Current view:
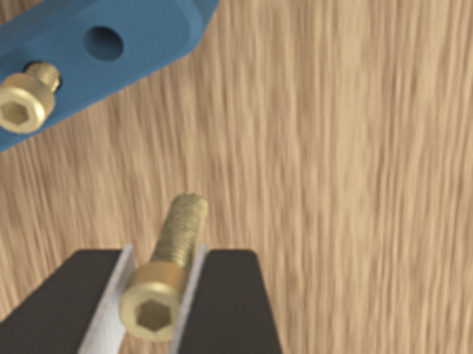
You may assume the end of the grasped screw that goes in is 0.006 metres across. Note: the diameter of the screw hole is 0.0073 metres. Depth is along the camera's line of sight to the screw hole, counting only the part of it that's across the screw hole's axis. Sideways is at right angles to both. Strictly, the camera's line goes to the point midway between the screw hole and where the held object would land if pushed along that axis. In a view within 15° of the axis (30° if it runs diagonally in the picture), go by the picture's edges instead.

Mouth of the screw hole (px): (103, 43)
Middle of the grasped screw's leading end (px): (189, 206)
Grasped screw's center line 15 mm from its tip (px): (167, 272)
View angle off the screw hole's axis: 39.1 degrees
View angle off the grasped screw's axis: 36.8 degrees
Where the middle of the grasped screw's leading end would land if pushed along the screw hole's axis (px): (220, 127)
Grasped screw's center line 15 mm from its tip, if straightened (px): (159, 284)
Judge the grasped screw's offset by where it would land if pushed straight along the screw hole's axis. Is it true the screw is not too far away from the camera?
No
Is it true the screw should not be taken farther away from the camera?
Yes
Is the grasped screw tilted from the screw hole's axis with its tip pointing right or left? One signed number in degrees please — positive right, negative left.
-0.2
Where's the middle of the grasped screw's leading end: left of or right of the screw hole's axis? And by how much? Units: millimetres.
24.9 mm right
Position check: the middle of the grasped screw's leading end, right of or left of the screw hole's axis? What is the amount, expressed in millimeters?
24.9 mm right
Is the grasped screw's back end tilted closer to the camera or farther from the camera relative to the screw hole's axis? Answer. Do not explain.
Closer
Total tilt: 9.7 degrees
